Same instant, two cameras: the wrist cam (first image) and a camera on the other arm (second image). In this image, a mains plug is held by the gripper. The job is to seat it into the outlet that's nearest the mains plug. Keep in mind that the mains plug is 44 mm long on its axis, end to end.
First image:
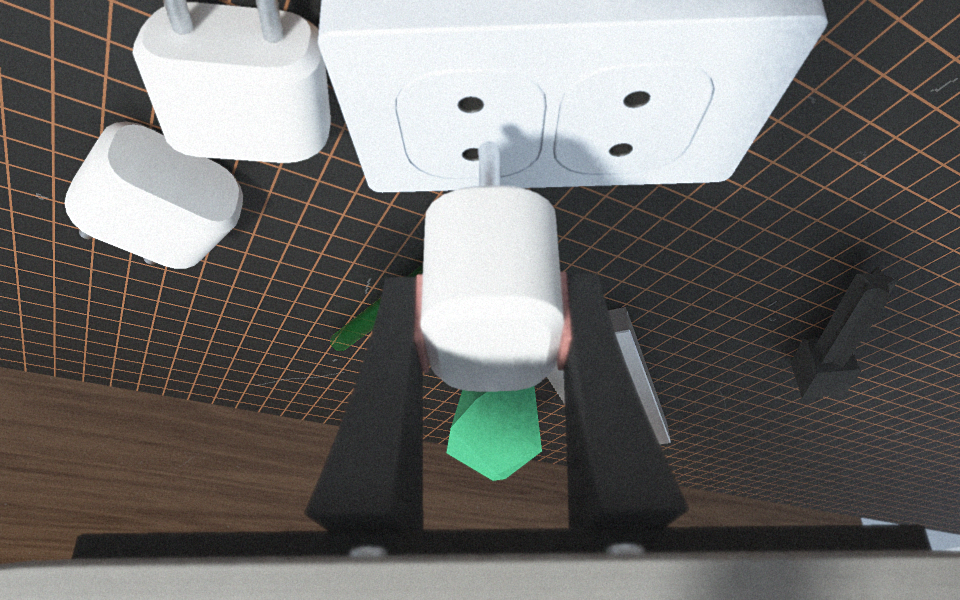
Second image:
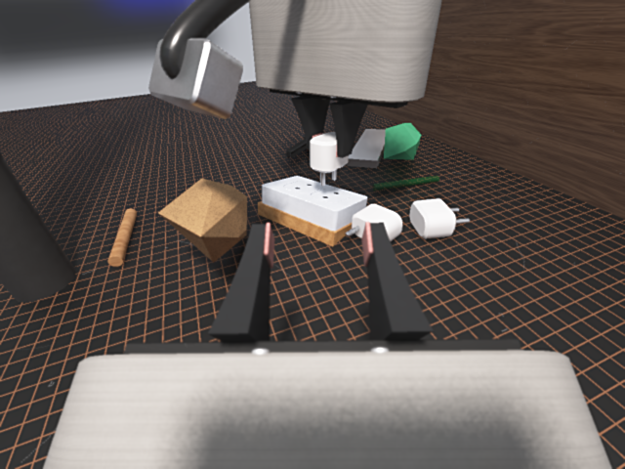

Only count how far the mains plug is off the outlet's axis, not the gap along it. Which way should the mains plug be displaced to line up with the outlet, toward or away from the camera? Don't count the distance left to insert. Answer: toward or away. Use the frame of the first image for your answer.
away
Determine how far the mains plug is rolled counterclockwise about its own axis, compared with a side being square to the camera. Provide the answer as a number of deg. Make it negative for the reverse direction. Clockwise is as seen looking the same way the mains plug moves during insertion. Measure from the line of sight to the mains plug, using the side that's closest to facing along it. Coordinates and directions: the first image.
0
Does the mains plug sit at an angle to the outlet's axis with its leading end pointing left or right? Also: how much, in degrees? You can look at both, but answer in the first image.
1° right
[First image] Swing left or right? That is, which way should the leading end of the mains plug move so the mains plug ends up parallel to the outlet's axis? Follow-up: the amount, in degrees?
1° left
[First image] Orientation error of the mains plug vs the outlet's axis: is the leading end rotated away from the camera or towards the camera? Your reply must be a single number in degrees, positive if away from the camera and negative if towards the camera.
8
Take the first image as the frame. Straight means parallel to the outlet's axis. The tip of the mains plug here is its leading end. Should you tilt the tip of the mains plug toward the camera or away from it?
toward
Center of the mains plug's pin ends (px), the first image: [489, 176]
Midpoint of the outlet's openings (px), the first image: [472, 131]
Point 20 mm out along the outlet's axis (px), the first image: [473, 207]
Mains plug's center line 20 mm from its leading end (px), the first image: [491, 251]
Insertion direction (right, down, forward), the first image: [-0.02, -0.93, 0.36]
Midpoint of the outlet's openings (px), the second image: [331, 195]
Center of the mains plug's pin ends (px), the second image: [328, 182]
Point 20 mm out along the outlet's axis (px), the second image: [333, 175]
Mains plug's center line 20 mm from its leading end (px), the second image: [329, 162]
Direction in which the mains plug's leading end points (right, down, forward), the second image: [0.00, 0.84, 0.54]
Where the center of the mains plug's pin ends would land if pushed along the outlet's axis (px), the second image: [327, 194]
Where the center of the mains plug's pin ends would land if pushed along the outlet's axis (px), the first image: [488, 128]
